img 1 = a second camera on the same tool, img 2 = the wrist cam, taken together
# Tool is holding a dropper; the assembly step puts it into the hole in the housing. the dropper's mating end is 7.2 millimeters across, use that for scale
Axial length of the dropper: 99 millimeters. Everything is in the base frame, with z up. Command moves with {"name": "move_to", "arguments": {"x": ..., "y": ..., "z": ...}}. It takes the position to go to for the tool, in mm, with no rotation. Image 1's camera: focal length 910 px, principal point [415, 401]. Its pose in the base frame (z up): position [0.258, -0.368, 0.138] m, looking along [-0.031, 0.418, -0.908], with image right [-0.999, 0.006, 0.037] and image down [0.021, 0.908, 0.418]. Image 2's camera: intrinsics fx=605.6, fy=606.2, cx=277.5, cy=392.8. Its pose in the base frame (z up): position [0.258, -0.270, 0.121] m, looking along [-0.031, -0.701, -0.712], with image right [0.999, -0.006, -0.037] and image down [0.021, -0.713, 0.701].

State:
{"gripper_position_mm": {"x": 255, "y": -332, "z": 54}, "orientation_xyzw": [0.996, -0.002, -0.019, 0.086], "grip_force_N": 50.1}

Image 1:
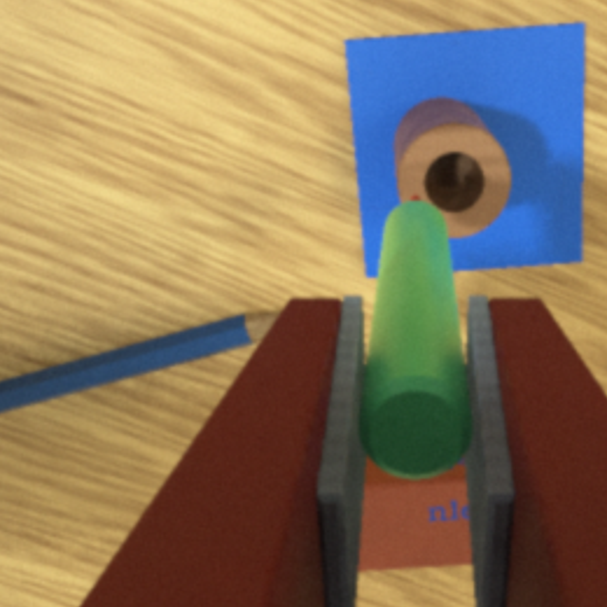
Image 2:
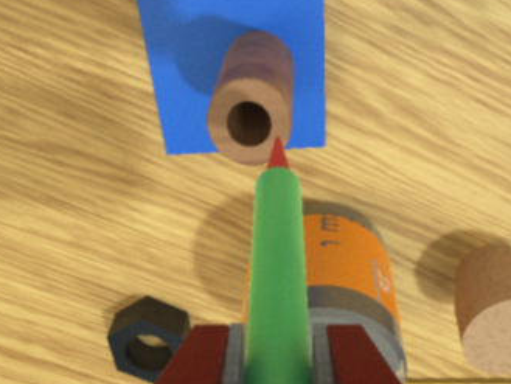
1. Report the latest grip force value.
50.1 N

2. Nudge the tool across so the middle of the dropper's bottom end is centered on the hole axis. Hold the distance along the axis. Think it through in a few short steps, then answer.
Now at {"x": 255, "y": -332, "z": 54}
Move by {"x": -8, "y": -1, "z": 0}
x: 255 - 8 = 247
y: -332 - 1 = -333
z: 54 + 0 = 54
=> {"name": "move_to", "arguments": {"x": 247, "y": -333, "z": 54}}

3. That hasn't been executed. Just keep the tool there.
{"name": "move_to", "arguments": {"x": 255, "y": -332, "z": 54}}
